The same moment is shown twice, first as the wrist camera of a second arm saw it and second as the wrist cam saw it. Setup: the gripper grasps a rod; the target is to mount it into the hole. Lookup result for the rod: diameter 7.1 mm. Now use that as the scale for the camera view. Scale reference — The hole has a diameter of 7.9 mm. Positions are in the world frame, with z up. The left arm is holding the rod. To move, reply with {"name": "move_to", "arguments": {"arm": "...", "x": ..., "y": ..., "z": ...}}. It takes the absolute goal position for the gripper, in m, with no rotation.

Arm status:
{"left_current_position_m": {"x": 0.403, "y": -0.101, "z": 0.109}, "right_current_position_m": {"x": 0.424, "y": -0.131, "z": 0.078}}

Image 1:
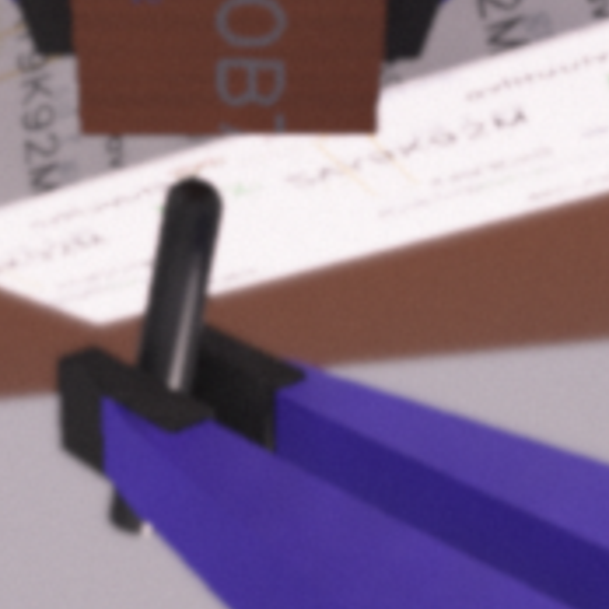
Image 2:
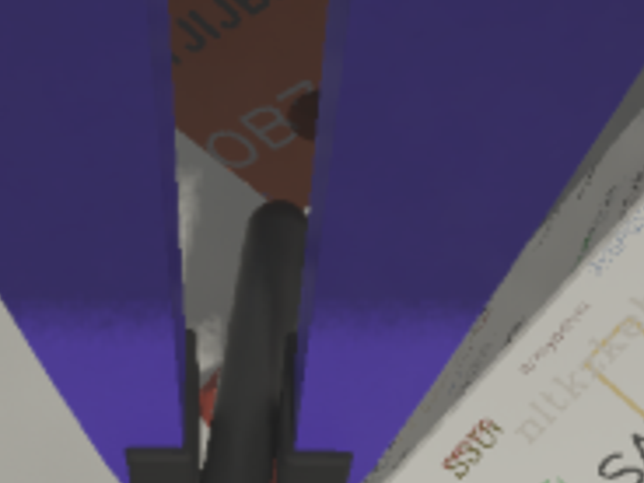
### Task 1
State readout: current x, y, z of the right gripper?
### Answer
{"x": 0.424, "y": -0.131, "z": 0.078}
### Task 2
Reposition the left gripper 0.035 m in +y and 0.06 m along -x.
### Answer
{"name": "move_to", "arguments": {"arm": "left", "x": 0.343, "y": -0.066, "z": 0.109}}
